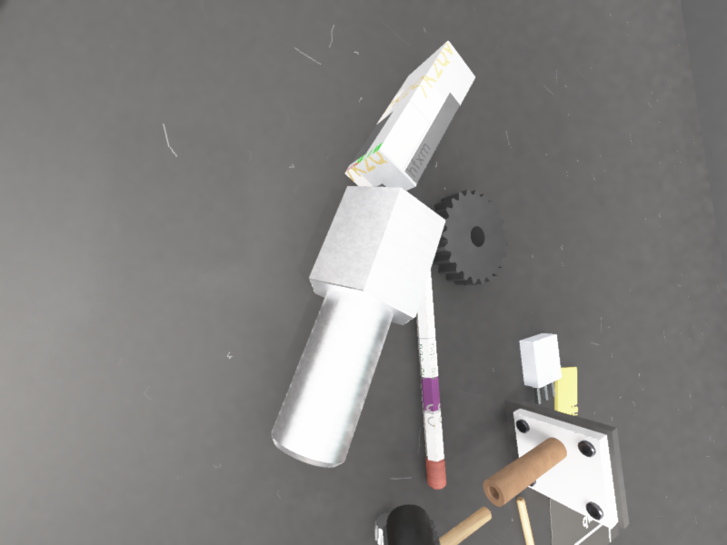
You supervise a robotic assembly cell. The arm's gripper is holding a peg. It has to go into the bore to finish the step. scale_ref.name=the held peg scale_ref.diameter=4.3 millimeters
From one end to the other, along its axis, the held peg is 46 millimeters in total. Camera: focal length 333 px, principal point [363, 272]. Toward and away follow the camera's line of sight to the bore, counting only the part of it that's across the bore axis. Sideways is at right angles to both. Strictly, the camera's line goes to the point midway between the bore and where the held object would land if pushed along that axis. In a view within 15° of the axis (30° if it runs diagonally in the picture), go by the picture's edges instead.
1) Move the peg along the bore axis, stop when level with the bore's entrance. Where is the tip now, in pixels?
[504, 499]
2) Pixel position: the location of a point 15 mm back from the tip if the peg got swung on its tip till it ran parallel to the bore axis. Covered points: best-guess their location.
[460, 532]
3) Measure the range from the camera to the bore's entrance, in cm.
17.4 cm
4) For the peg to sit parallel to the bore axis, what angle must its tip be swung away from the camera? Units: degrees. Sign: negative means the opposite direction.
0
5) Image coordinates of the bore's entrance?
[493, 492]
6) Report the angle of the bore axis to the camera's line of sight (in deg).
52
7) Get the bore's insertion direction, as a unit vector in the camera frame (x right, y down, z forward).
[0.84, -0.11, 0.52]
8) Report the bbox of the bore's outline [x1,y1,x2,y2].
[488, 486, 498, 499]
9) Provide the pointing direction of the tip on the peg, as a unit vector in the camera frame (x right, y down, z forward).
[0.84, -0.11, 0.52]
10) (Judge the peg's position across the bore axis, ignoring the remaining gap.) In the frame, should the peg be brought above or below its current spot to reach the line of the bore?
Above
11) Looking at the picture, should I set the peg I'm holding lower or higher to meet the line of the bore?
higher
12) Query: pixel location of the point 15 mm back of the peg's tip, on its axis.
[460, 532]
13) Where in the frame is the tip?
[487, 512]
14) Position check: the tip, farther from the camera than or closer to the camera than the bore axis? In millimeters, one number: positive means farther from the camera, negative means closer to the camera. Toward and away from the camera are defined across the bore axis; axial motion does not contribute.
-3.4
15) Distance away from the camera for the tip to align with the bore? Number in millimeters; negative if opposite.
3.4
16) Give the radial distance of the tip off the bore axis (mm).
5.1
